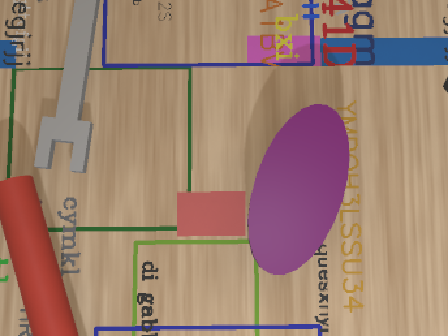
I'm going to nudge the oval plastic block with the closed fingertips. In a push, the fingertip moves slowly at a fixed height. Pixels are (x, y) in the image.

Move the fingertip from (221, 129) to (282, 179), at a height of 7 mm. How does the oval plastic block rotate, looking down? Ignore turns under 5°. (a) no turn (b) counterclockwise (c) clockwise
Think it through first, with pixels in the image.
In the image, it goes mostly right.
The center of mass is at (297, 190).
The push's line passes through the center of mass.
Pushing right, through the center of mass, slides it with almost no turn.
Answer: a
